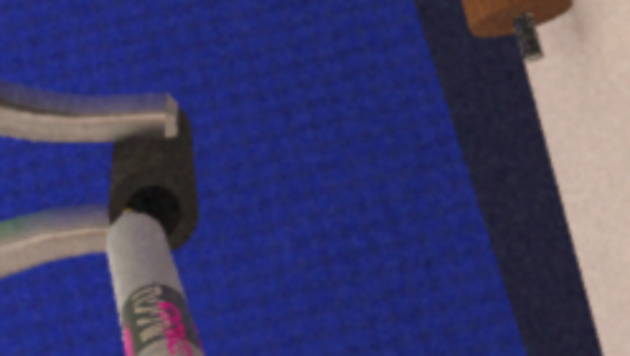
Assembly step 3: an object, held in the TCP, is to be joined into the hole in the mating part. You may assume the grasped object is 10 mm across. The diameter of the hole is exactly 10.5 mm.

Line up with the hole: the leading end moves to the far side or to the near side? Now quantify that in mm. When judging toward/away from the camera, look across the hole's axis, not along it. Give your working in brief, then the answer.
Leading end at (127, 211), hole at (153, 212)
Gap along the axis ≈ 7.3 mm
Pushed straight in, it lands at (128, 198)
Its miss has a component of 13.4 px to the near side
Scale that way ≈ 5.12 px/mm
Offset = 13.4 / 5.12 = 2.6 mm
Answer: Far side, 2.6 mm
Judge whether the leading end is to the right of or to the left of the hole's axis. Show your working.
Leading end at (127, 211), hole at (153, 212)
Gap along the axis ≈ 7.3 mm
Pushed straight in, it lands at (128, 198)
Its miss has a component of 25.6 px left
Scale that way ≈ 5.38 px/mm
Offset = 25.6 / 5.38 = 4.8 mm
Answer: Left
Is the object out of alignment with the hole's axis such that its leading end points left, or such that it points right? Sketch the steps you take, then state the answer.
Leading end at (127, 211)
50 mm back along its center line: (147, 287)
If it were straight, that would be at (123, 317)
The difference has a component of 23.2 px right
At about 6.59 px/mm, that's 23.2 / 6.59 = 3.5 mm
Its tail end leans asin(3.5 / 50) = 4° that way, so its leading end points left
Answer: Left
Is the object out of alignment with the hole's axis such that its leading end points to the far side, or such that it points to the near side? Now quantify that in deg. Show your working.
If it were straight, the object would be seen about 19° from end-on
It's seen about 14° from end-on
Its tail end leans 19 - 14 = 5° to the near side, so its leading end points to the far side
Answer: Far side, 5°
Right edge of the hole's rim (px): (181, 212)
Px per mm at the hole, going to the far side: 5.1
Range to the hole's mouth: 30.7 cm
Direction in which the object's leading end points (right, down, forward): [-0.08, -0.15, 0.99]
